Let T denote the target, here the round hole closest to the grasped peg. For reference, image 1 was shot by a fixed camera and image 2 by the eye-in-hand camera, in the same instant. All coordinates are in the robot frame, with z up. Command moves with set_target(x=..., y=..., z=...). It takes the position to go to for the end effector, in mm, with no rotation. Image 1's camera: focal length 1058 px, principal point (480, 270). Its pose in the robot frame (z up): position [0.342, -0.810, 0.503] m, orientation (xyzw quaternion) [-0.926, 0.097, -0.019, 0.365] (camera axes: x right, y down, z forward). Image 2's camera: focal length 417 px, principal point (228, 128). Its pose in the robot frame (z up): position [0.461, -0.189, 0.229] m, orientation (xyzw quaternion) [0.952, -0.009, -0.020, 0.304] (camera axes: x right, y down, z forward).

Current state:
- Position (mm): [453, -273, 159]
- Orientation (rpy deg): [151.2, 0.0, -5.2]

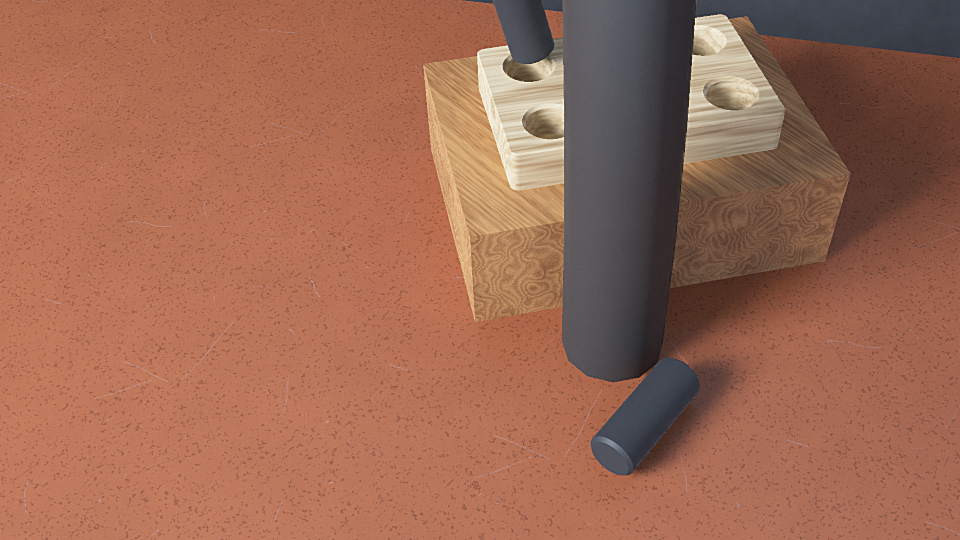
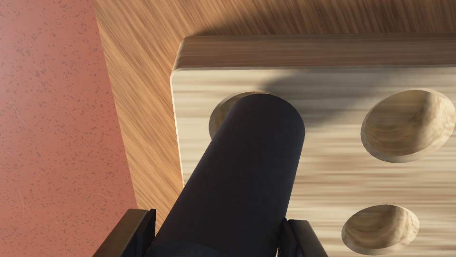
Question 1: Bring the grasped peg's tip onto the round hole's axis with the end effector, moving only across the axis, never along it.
set_target(x=449, y=-278, z=159)
